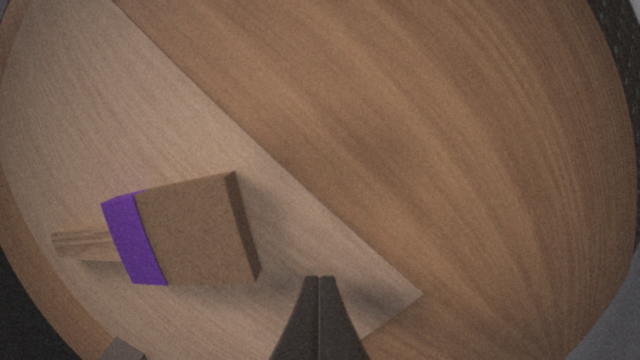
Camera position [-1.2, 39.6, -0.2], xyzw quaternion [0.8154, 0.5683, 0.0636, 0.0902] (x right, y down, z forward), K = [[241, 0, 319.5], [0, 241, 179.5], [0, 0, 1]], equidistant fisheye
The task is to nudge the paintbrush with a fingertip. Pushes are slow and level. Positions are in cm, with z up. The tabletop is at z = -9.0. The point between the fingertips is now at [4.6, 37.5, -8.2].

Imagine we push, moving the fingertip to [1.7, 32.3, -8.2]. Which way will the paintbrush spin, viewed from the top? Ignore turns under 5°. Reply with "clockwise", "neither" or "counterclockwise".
neither

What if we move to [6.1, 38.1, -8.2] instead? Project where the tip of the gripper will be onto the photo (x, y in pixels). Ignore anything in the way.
[347, 306]

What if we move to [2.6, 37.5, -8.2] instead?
[302, 245]
